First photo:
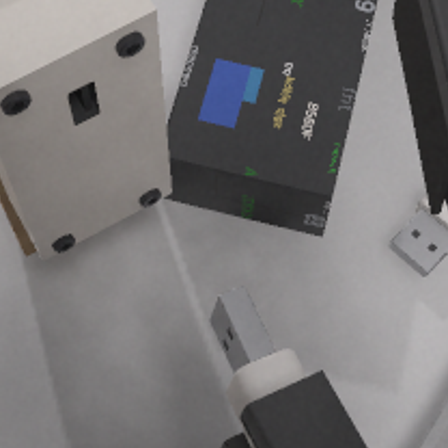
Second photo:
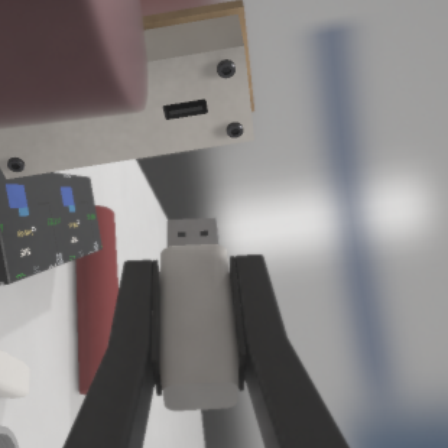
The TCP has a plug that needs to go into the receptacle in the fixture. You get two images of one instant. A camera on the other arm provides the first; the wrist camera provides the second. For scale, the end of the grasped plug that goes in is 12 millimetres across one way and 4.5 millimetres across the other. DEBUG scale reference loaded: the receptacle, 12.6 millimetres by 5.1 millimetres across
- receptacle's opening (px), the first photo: [84, 104]
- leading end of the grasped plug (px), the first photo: [226, 302]
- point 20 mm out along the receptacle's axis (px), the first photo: [140, 199]
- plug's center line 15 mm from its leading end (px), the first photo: [266, 387]
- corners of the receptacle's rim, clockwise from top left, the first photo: [66, 94], [94, 80], [100, 113], [74, 126]
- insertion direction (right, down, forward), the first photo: [-0.51, -0.72, 0.47]
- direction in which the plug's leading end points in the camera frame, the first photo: [-0.41, -0.76, 0.50]
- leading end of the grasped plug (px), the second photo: [192, 225]
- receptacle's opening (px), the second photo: [185, 109]
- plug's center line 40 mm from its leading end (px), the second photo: [198, 361]
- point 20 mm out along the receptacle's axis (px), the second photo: [188, 155]
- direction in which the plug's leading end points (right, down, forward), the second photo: [-0.06, -0.70, 0.71]
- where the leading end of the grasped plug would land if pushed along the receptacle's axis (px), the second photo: [185, 118]
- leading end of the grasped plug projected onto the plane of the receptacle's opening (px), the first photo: [100, 97]
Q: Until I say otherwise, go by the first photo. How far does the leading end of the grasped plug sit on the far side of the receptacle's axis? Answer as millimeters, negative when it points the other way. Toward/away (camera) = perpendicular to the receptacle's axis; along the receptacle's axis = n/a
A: 1
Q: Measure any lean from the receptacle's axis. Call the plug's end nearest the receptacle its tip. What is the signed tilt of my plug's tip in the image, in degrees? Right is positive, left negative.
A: 7°
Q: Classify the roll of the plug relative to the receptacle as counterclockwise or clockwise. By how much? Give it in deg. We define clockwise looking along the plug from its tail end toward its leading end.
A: clockwise, 8°
